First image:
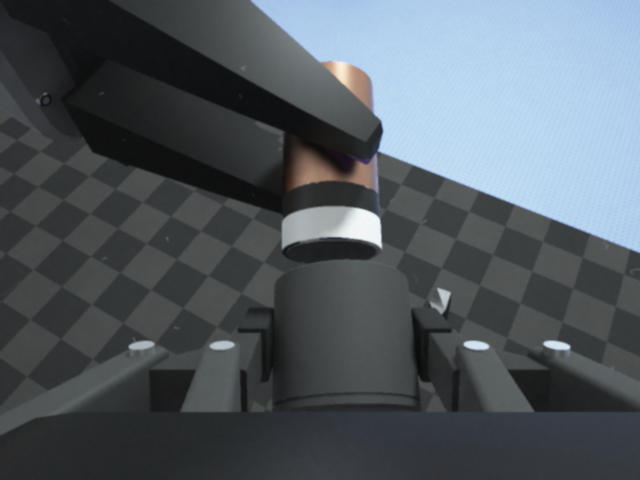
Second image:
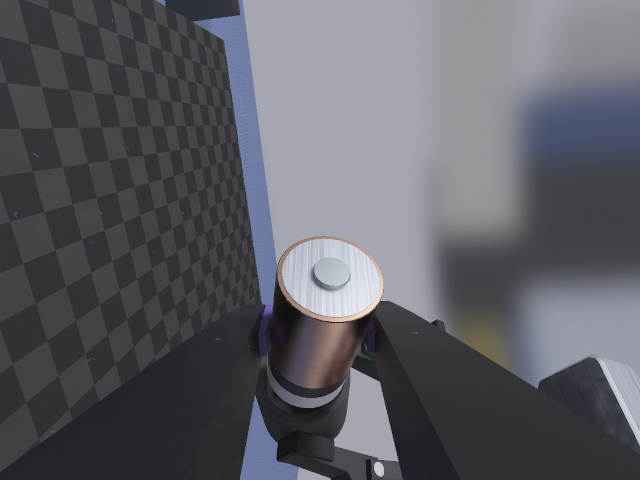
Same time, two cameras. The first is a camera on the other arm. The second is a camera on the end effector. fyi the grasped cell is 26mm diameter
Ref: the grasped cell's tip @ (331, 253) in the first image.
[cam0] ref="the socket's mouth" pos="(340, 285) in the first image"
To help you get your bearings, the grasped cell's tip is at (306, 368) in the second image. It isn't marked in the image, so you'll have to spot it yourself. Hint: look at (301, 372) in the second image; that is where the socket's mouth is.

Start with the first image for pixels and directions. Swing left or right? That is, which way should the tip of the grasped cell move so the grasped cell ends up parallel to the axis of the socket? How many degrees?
1 degree right
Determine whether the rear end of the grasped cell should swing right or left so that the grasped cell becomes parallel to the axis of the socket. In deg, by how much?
1 degree left
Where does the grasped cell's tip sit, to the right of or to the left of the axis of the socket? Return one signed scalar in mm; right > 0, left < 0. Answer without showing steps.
-2.0
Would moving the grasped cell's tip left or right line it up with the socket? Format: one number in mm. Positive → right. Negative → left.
2.0
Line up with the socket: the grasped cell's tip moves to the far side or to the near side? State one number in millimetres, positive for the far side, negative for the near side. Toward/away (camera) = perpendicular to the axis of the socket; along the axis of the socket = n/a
2.2
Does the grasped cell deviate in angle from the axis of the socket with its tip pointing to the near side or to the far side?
far side
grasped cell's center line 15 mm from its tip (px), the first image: (330, 200)
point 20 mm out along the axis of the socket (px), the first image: (337, 217)
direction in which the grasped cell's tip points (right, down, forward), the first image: [0.01, 0.95, -0.30]
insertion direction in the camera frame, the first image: [0.03, 0.90, -0.44]
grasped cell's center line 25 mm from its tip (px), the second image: (316, 328)
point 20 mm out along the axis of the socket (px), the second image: (298, 344)
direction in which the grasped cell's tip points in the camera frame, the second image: [-0.14, 0.68, 0.72]
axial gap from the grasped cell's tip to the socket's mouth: 8.2 mm
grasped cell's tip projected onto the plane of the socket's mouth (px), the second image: (307, 378)
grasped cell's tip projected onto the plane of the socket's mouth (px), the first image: (332, 282)
